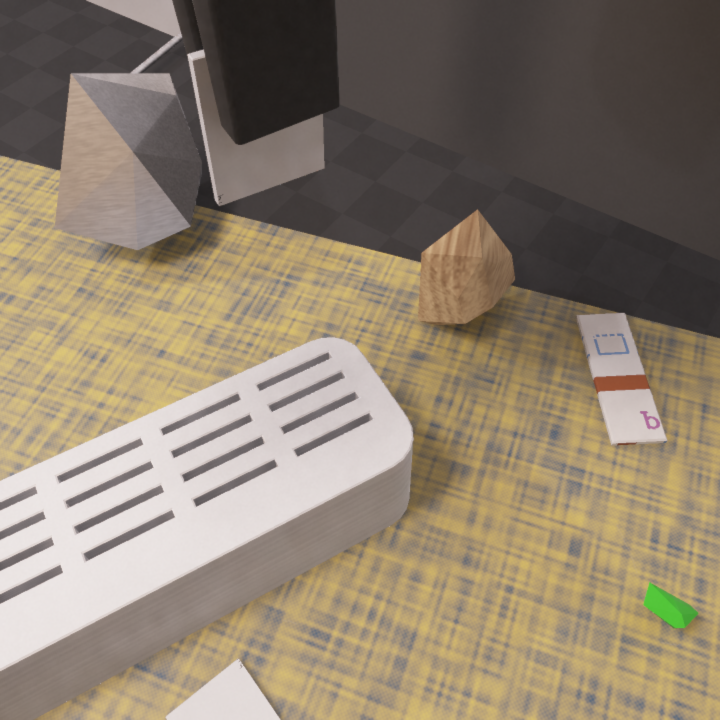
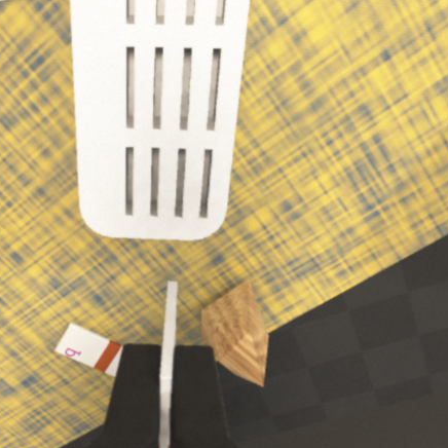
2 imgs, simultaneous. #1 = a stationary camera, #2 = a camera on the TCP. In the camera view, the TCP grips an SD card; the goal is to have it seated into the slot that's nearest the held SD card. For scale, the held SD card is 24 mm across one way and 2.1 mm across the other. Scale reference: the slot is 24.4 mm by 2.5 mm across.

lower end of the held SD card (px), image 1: (271, 184)
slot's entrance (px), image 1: (307, 390)
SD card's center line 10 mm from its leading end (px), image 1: (266, 144)
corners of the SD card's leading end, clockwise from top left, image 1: (215, 200), (319, 163), (324, 169), (219, 207)
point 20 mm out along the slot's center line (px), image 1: (301, 350)
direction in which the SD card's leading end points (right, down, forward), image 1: [-0.02, 0.59, 0.81]
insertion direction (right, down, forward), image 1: [0.03, 0.59, 0.81]
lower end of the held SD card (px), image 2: (171, 322)
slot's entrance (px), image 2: (180, 184)
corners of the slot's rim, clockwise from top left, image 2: (178, 149), (186, 149), (181, 218), (174, 217)
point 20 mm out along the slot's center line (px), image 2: (179, 212)
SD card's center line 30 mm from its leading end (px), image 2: (165, 413)
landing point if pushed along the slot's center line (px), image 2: (176, 180)
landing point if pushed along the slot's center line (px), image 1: (304, 395)
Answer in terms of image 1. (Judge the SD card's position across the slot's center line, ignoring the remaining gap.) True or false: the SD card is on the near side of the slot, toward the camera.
True
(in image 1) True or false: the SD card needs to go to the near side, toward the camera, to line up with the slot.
False
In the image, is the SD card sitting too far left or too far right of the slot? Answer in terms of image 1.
Left
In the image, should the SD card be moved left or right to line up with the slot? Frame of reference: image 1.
Right
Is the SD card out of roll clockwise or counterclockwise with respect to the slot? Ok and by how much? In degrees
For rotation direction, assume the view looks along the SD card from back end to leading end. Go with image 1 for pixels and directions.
counterclockwise, 1°
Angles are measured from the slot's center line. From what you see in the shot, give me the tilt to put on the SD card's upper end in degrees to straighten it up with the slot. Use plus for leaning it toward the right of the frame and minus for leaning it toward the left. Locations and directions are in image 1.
-2°
